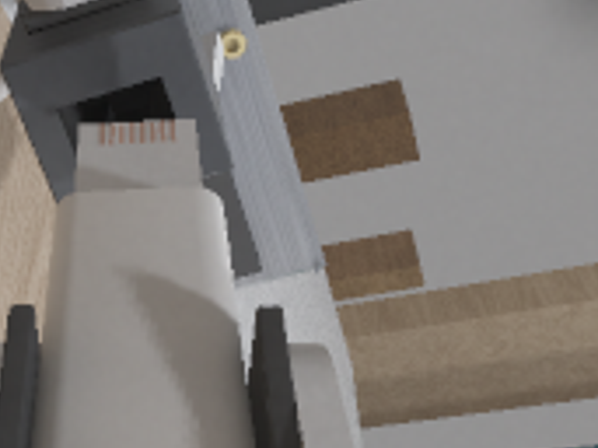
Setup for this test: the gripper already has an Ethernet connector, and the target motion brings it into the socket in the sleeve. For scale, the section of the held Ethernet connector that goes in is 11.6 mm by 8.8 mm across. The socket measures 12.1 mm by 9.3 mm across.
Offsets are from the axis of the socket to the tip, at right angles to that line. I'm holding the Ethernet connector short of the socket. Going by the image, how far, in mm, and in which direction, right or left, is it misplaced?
2.1 mm, right
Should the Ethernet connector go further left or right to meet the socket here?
left
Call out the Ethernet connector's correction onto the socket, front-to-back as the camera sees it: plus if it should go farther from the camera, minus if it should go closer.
+0.8 mm
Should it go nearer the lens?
No
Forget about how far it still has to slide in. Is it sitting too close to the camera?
Yes
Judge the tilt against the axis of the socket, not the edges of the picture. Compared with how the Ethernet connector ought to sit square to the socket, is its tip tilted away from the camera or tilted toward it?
Toward it
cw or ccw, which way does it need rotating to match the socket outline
ccw
